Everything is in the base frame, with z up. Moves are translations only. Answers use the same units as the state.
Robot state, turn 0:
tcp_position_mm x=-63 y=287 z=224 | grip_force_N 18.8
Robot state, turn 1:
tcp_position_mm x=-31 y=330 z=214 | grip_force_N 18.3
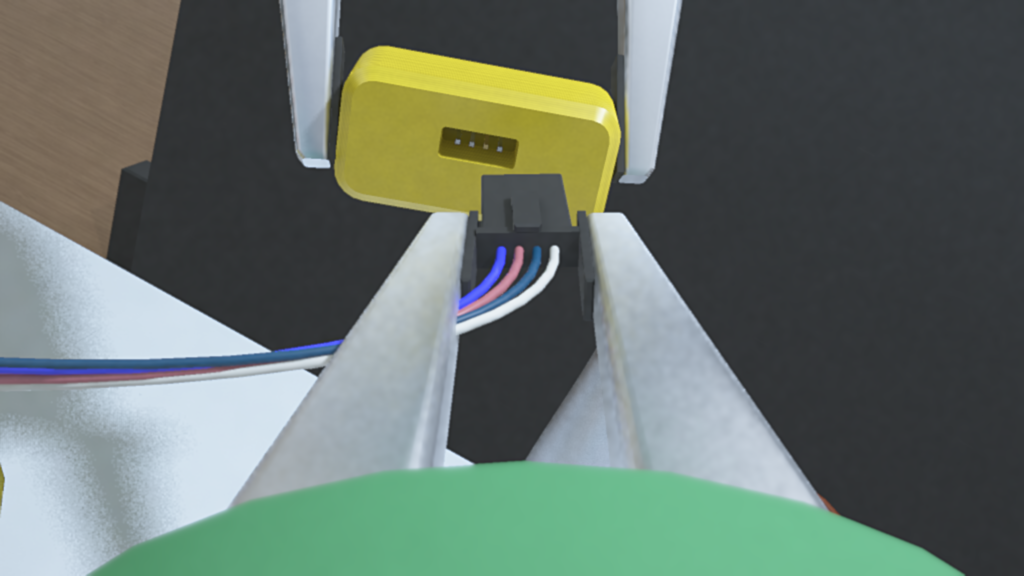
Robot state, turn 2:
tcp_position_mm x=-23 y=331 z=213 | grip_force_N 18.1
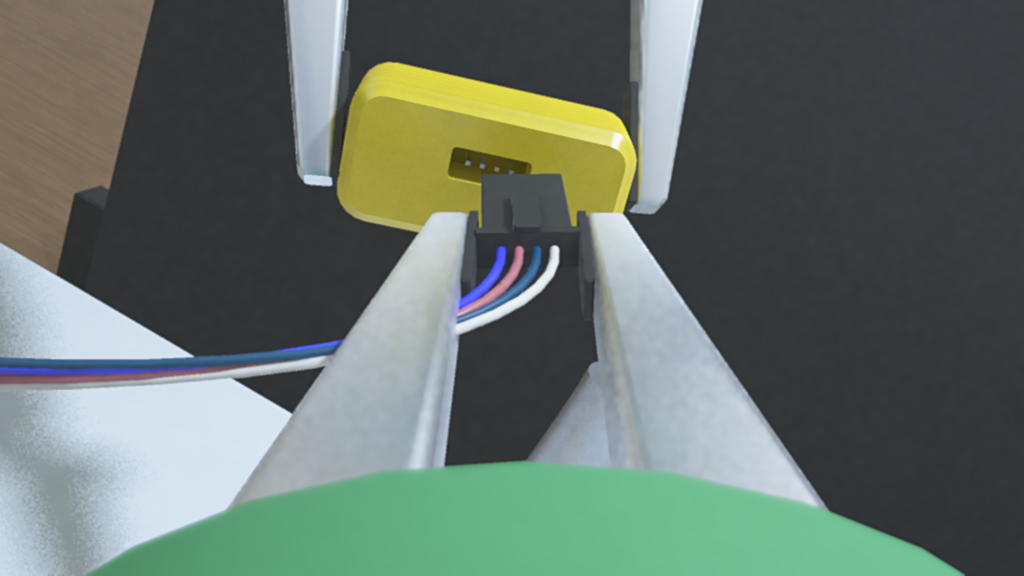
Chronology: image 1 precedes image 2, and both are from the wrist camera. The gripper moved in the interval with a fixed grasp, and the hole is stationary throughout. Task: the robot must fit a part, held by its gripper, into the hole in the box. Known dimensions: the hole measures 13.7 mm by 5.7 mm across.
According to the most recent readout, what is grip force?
18.1 N

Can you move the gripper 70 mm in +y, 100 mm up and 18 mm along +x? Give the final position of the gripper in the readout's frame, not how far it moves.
x=-5 y=401 z=313

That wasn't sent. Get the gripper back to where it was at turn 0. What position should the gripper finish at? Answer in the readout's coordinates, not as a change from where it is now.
x=-63 y=287 z=224
